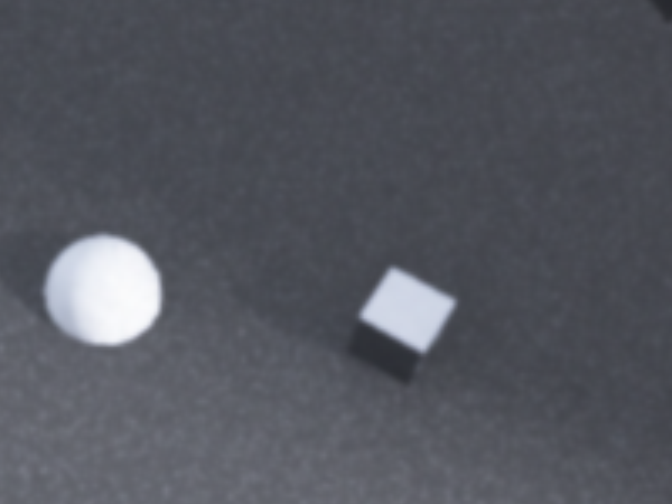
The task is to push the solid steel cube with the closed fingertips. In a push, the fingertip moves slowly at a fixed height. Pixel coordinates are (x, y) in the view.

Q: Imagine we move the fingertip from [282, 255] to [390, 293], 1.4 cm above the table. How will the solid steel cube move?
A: It slides, and turns clockwise by about 15° (seen from above).
